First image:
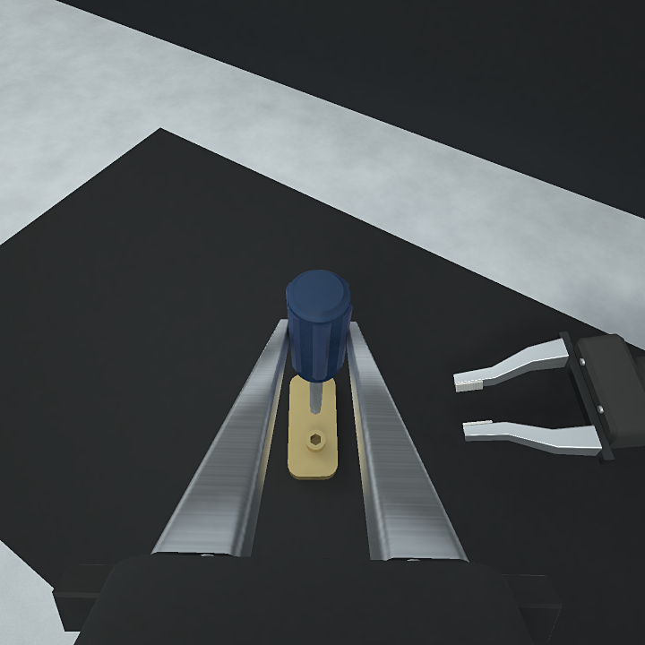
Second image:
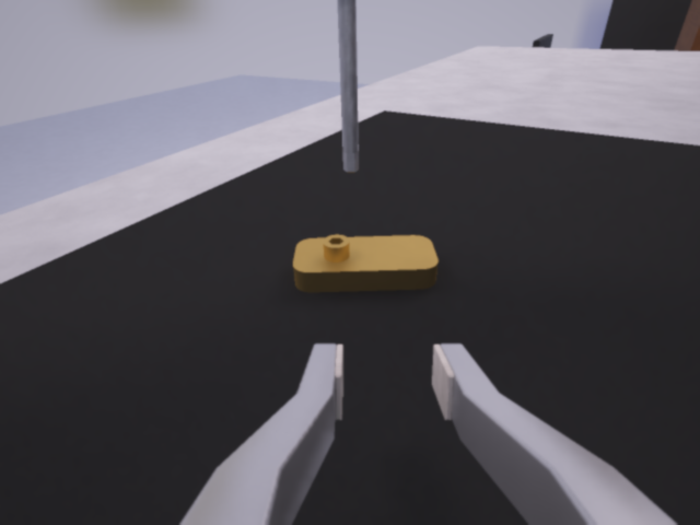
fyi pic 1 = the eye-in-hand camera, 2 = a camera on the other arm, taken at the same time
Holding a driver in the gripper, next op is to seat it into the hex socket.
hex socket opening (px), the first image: (315, 439)
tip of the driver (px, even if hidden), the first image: (315, 409)
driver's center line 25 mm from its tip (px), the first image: (315, 396)
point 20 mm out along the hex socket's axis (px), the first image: (316, 432)
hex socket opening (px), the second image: (336, 241)
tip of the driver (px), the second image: (351, 170)
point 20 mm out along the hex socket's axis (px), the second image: (334, 208)
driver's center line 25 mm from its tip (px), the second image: (349, 119)
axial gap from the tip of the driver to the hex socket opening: 40.9 mm
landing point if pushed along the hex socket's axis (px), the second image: (353, 240)
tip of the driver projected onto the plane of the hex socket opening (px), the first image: (314, 426)

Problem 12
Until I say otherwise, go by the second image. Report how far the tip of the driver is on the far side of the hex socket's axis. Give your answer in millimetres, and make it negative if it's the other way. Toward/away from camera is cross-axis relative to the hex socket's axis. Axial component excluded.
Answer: +0.4

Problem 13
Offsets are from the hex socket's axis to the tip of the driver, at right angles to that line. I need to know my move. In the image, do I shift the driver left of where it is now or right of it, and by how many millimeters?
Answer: Left of it, 9.5 mm

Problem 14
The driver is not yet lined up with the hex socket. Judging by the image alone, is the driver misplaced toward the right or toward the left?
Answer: Toward the right
